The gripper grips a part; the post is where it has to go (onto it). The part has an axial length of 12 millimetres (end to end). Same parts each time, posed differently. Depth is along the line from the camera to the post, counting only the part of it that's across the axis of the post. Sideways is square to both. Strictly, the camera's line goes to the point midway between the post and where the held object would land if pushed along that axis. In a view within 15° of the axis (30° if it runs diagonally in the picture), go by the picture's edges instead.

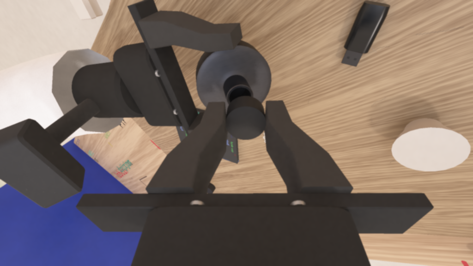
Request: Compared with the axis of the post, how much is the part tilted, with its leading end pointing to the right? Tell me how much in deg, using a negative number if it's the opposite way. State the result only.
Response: 11
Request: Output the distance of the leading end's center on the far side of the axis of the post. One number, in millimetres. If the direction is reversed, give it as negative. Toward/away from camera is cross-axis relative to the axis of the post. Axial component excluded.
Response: 3.0
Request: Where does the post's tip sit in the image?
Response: (240, 97)
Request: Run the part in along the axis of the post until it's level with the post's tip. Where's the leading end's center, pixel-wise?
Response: (241, 101)

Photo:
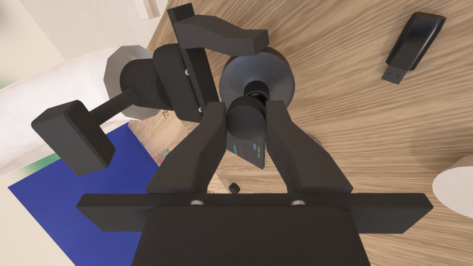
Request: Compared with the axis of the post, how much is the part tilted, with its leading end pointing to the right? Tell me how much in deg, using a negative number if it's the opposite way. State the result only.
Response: 4
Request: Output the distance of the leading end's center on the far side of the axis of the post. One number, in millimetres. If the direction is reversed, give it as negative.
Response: 0.0
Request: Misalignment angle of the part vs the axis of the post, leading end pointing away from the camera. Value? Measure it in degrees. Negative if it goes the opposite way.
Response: 1
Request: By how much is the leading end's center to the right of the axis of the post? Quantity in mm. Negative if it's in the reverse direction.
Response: -5.8
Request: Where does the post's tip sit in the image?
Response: (256, 103)
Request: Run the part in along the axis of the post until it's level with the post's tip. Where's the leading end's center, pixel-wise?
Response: (247, 103)

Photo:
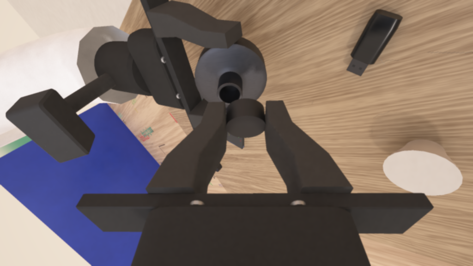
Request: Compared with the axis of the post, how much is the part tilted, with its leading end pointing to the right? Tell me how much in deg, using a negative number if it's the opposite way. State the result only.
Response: -2
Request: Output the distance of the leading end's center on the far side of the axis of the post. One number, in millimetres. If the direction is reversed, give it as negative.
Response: -3.7
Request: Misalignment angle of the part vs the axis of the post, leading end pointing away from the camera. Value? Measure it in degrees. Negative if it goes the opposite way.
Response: -15
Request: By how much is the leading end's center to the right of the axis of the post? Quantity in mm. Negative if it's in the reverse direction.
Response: 10.2
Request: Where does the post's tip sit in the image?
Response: (229, 94)
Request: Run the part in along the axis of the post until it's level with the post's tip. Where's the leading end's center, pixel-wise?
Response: (244, 90)

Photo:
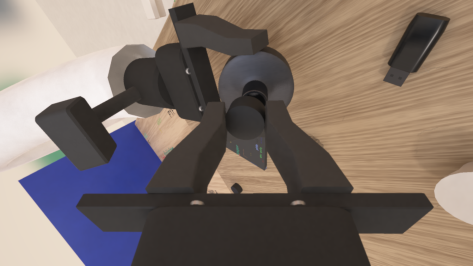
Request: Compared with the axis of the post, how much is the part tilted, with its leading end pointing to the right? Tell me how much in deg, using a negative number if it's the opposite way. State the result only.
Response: 5
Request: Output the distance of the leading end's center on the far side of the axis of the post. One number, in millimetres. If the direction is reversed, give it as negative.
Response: 0.4
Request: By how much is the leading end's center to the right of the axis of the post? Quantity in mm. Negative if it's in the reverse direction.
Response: -3.4
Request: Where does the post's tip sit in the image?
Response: (254, 103)
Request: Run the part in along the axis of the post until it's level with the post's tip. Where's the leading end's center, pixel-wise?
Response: (248, 103)

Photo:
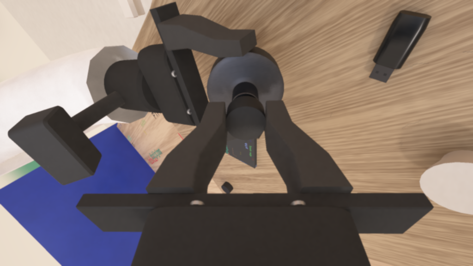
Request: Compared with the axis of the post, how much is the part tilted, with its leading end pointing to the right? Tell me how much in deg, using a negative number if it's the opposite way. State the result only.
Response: 0
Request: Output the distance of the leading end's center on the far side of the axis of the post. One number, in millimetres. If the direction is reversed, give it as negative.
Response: 0.0
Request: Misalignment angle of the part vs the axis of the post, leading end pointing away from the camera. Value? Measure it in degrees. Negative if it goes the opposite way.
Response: 0
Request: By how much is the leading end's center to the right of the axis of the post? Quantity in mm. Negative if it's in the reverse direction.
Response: 0.0
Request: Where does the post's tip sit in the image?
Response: (245, 105)
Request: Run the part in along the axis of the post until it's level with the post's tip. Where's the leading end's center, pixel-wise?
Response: (245, 105)
